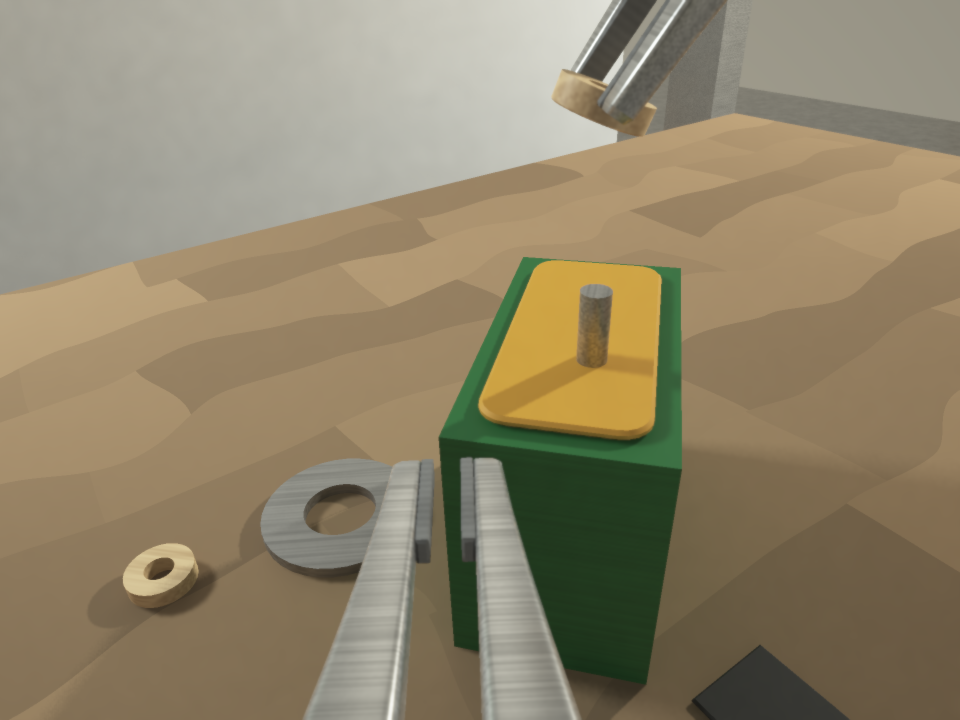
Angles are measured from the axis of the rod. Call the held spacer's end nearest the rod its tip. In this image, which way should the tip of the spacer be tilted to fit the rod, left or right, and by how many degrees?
Right, 21 degrees

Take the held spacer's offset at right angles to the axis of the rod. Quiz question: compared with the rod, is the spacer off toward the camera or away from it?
Toward it

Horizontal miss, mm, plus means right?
-2.1 mm

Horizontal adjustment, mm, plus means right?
2.1 mm

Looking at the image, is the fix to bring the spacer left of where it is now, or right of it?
The fix is to bring it right.

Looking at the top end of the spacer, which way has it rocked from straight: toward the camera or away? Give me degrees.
Away from the camera, 6°
